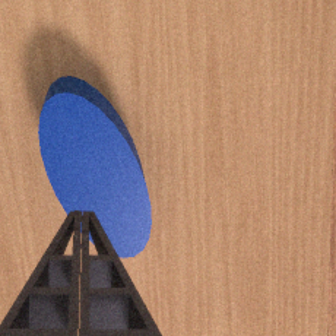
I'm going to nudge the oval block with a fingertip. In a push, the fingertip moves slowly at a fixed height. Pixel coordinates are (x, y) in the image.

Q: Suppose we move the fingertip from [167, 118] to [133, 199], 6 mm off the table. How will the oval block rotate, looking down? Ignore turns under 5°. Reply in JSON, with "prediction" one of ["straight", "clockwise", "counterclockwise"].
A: {"prediction": "clockwise"}
